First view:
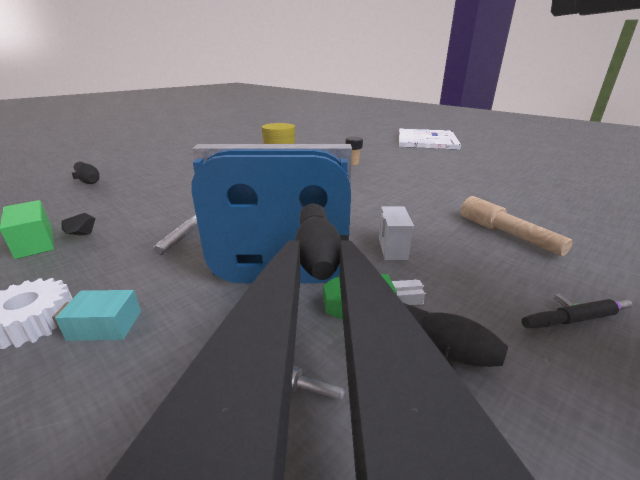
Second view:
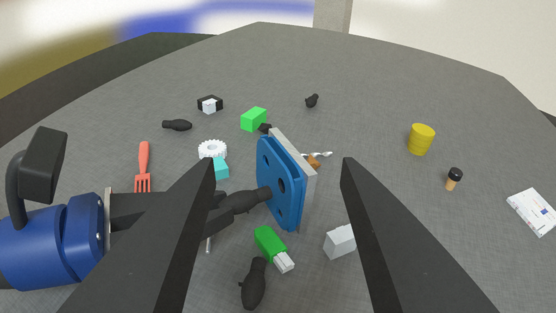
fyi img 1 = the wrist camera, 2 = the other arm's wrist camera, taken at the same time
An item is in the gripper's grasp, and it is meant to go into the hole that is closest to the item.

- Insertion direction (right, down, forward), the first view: [0.00, -0.48, 0.88]

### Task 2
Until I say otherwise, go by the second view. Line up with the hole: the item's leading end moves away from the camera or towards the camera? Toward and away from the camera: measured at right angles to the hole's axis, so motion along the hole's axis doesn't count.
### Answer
Towards

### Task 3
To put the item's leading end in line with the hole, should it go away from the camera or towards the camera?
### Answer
Towards
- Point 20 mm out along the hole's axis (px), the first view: (312,216)
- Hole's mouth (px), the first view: (313,198)

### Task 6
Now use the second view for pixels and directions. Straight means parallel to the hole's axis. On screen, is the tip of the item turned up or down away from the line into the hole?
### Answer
up

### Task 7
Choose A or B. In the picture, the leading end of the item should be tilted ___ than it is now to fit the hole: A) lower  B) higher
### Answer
A

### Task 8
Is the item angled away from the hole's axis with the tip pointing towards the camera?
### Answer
No

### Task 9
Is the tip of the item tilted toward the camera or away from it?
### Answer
away
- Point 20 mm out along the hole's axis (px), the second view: (259,191)
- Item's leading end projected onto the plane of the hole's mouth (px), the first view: (313,205)
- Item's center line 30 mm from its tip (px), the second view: (236,203)
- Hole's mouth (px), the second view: (281,185)
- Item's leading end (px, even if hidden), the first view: (312,215)

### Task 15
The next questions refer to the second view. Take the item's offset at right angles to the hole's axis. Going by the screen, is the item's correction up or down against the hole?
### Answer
The correction is up on the screen.

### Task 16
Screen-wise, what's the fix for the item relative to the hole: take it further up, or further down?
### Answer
Take it further up on the screen.
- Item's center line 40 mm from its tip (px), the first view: (321,262)
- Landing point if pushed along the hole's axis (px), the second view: (281,188)
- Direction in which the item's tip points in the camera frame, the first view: [-0.10, -0.49, 0.87]
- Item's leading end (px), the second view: (269,191)

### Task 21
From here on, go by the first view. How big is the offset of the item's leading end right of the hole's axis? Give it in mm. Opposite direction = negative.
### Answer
0.0
